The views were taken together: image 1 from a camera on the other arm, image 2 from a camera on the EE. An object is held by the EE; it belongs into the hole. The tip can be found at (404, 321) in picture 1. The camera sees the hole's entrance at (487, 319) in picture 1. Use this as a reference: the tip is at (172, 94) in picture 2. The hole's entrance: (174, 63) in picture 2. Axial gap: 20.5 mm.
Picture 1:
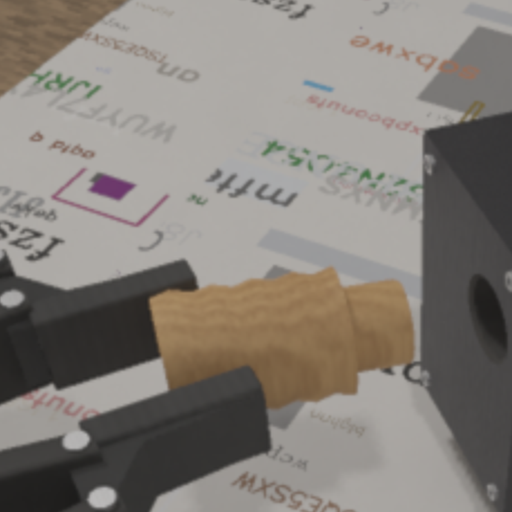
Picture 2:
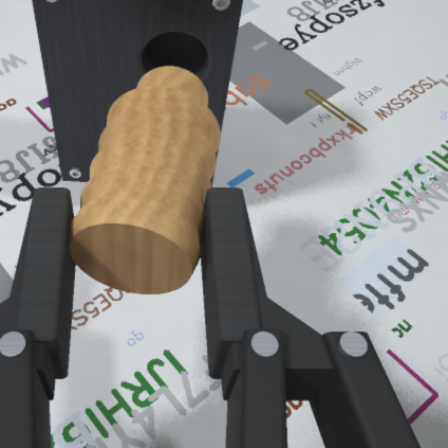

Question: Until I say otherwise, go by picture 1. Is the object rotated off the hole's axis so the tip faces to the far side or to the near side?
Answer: Near side
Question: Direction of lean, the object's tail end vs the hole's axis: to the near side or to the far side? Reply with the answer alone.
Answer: Far side
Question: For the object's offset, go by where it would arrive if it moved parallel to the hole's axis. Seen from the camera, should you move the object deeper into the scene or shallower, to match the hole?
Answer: Deeper
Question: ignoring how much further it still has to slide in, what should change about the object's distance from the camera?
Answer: make it farther
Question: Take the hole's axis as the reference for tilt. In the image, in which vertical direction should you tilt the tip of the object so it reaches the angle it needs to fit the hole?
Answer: Up
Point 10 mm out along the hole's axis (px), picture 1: (447, 330)
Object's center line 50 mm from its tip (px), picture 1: (170, 360)
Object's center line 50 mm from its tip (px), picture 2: (131, 255)
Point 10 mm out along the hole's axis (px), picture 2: (173, 86)
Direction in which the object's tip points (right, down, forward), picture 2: [0.20, -0.81, 0.56]
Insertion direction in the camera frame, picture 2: [0.08, -0.82, 0.56]
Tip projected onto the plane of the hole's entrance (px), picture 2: (175, 44)
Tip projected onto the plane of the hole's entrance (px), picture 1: (489, 298)
